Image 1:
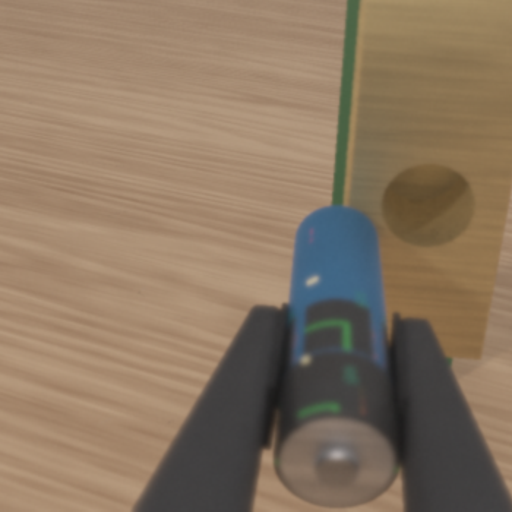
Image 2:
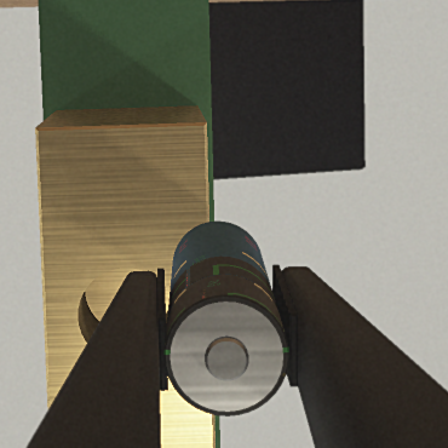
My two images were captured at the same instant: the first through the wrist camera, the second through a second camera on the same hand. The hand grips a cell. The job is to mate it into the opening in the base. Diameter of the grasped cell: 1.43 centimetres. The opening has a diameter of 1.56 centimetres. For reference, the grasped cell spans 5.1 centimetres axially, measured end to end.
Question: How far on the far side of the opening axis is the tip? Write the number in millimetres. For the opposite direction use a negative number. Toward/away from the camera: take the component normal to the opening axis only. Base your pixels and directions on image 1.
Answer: 6
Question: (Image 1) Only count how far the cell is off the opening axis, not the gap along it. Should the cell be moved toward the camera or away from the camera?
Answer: toward the camera
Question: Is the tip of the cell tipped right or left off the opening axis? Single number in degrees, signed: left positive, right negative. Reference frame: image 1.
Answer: 2
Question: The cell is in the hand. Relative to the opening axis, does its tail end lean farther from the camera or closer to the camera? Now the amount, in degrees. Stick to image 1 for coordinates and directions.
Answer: 0°
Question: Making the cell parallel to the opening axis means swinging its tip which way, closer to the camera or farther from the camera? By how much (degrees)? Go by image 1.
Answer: 0°
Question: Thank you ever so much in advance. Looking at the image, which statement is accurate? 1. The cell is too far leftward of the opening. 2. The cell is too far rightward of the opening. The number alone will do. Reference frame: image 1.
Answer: 1
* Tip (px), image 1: (336, 241)
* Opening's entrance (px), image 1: (428, 206)
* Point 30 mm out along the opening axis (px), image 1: (445, 309)
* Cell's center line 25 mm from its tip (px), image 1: (336, 329)
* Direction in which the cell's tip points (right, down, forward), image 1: [0.03, -0.40, 0.92]
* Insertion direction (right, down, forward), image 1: [0.06, -0.40, 0.92]
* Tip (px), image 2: (217, 265)
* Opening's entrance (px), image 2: (126, 315)
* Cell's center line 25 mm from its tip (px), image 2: (221, 303)
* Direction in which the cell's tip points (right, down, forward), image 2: [0.04, -0.11, 0.99]
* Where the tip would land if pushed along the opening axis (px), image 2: (217, 264)
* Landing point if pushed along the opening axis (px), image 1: (336, 240)
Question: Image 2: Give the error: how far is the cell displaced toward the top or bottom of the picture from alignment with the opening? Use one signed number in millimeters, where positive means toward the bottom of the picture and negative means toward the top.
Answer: -8 mm
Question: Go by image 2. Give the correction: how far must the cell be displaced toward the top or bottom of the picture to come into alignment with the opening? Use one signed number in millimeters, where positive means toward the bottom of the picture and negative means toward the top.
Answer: +8 mm
